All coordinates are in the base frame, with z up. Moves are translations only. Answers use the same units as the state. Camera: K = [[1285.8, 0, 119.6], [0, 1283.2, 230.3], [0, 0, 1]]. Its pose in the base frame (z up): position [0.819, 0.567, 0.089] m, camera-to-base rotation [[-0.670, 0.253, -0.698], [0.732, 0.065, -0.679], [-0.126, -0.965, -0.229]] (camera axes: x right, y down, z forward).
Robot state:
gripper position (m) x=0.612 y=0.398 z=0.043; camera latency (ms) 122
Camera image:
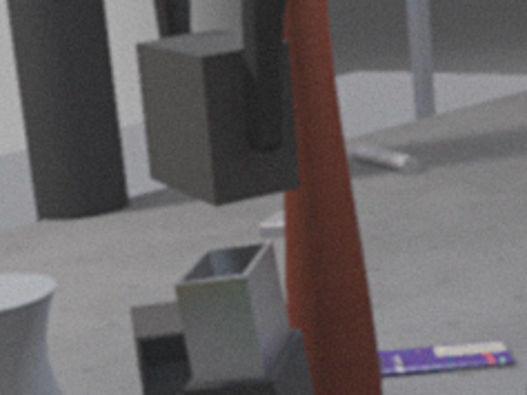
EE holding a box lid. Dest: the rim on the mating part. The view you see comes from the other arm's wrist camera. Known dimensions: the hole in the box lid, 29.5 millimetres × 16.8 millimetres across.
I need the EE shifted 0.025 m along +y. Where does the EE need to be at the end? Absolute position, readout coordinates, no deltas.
x=0.612 y=0.423 z=0.043
